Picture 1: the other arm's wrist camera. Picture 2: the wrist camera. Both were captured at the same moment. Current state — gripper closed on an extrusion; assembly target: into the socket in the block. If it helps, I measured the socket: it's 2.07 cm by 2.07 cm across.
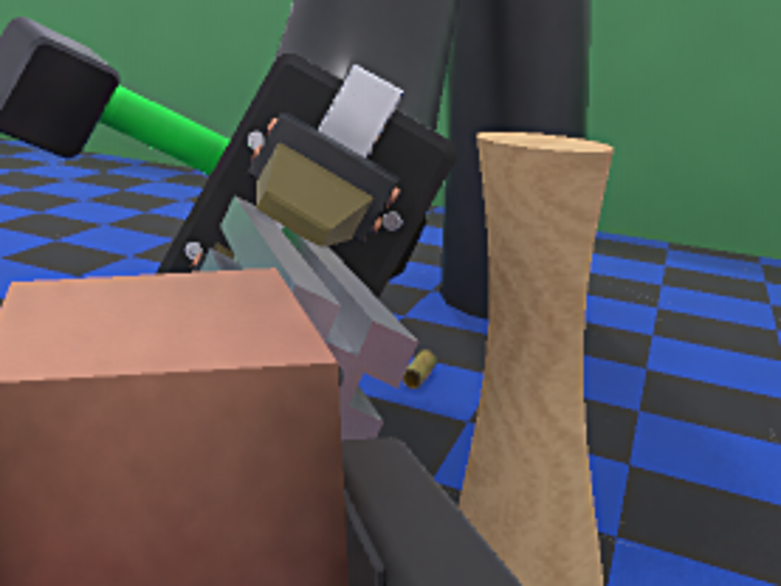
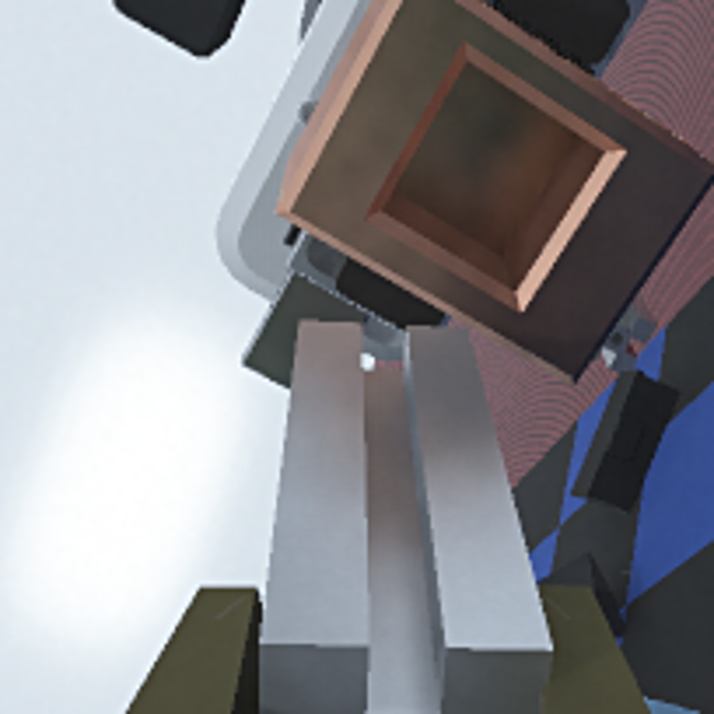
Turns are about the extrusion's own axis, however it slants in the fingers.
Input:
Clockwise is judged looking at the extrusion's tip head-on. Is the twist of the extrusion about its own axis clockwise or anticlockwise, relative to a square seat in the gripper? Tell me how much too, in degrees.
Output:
4° anticlockwise

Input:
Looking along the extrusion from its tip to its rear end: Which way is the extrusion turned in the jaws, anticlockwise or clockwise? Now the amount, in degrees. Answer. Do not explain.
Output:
4° anticlockwise

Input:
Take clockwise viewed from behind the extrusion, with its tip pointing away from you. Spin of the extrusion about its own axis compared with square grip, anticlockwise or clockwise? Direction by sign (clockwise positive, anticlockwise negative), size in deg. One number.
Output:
+4

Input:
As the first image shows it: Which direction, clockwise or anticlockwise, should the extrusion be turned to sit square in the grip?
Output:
Clockwise
